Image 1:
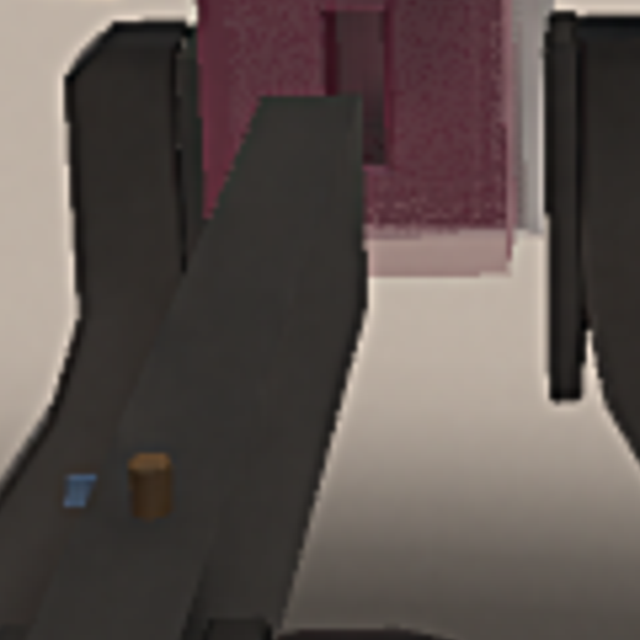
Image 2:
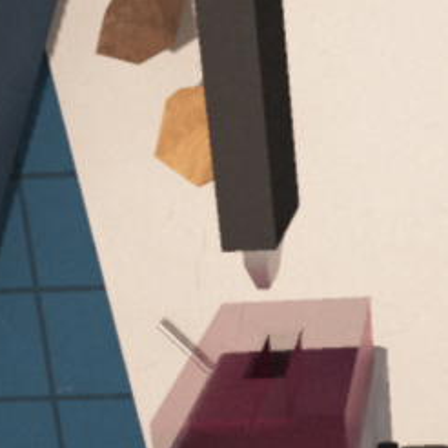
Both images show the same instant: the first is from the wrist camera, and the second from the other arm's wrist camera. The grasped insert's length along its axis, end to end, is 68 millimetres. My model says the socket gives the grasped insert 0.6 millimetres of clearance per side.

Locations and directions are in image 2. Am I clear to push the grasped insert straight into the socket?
Yes. It's lined up and straight, so guide it straight in.

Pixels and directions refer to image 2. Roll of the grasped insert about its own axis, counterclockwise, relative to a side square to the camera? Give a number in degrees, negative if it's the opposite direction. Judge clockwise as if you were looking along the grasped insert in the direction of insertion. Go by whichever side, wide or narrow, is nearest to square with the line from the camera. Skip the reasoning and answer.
-15

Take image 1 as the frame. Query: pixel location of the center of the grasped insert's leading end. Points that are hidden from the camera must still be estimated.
(332, 153)

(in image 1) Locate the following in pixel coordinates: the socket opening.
(353, 92)

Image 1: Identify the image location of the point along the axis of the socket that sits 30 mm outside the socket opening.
(258, 369)

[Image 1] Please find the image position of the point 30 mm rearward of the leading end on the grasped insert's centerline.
(223, 469)

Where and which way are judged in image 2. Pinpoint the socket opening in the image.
(275, 351)

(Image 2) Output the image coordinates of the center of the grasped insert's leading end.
(268, 280)

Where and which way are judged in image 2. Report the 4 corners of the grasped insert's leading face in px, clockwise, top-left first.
(267, 271), (278, 271), (269, 289), (257, 290)

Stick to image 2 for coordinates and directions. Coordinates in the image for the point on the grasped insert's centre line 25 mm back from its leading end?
(245, 35)

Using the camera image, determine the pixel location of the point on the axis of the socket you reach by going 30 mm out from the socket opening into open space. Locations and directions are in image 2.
(248, 65)

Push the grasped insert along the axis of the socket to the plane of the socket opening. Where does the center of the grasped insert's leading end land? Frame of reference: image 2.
(275, 351)

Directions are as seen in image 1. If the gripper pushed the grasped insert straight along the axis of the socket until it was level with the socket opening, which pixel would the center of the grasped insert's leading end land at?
(353, 92)
